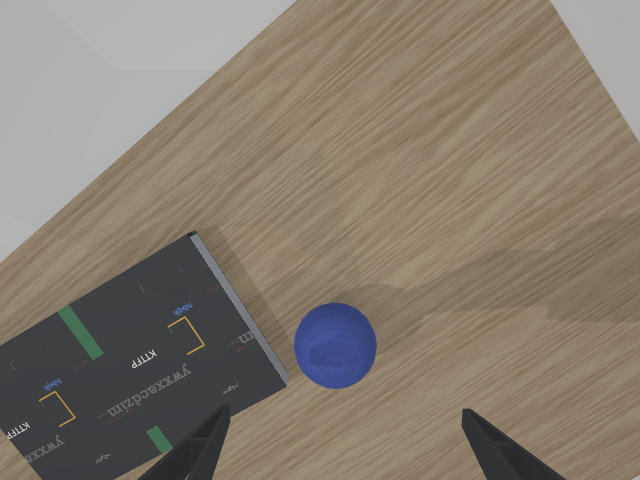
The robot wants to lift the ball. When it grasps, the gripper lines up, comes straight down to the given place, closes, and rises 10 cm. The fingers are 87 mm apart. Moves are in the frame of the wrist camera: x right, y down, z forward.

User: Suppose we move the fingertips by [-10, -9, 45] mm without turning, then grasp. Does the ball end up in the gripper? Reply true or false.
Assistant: true
